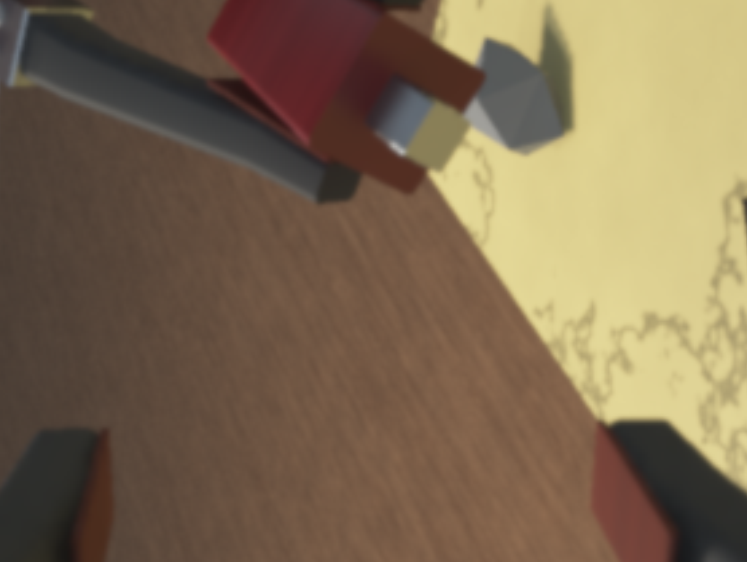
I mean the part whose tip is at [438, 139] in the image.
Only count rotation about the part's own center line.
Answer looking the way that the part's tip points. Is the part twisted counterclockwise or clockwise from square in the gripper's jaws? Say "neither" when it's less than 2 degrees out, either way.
counterclockwise
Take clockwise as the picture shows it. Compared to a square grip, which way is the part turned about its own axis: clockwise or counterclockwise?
clockwise
